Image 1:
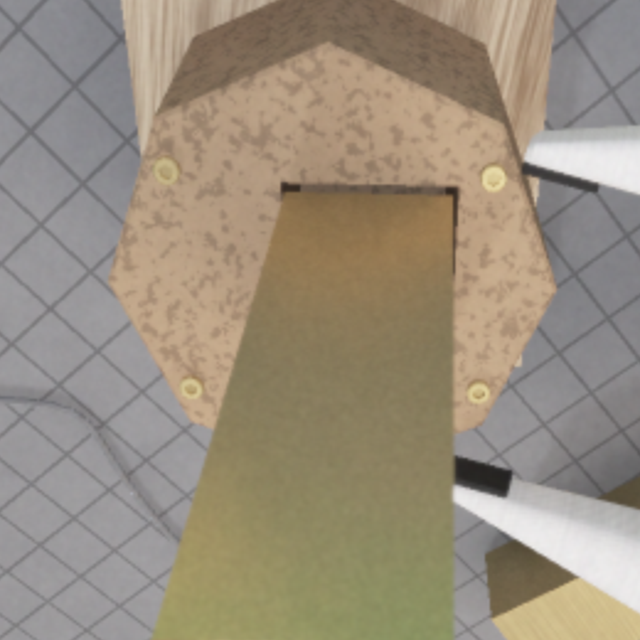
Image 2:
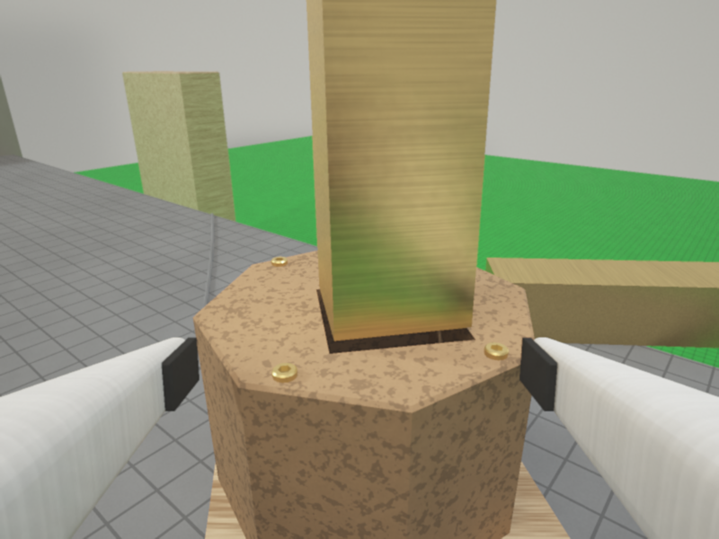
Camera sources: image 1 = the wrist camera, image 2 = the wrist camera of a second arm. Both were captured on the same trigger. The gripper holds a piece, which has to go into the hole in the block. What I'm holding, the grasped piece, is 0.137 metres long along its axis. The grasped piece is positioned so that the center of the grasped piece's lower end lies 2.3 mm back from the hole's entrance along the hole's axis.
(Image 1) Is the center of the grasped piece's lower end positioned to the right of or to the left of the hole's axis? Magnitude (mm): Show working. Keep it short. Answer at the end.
Tip at [370, 274], hole at [370, 269]
Gap along the axis ≈ 2.3 mm
Pushed straight in, it lands at [370, 269]
Its miss has a component of 0.1 px to the right
Scale that way ≈ 4.64 px/mm
Offset = 0.1 / 4.64 = 0.0 mm
Answer: 0.0 mm
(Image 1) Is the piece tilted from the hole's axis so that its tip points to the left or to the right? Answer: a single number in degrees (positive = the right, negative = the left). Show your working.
Tip at [370, 274]
50 mm back along its center line: [355, 391]
If it were straight, that would be at [366, 391]
The difference has a component of 11.2 px to the left
At about 5.54 px/mm, that's 11.2 / 5.54 = 2.0 mm
Its rear end leans asin(2.0 / 50) = 2° that way, so its tip points to the right
Answer: 2
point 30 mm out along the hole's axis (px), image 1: [368, 334]
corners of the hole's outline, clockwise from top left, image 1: [280, 182], [459, 186], [451, 348], [288, 345]
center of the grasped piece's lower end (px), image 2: [388, 304]
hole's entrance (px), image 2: [387, 311]
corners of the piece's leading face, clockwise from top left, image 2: [319, 286], [428, 277], [471, 327], [334, 340]
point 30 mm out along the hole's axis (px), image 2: [389, 206]
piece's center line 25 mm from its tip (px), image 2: [388, 216]
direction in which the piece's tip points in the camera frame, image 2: [0.01, 0.94, 0.35]
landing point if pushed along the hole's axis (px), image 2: [387, 311]
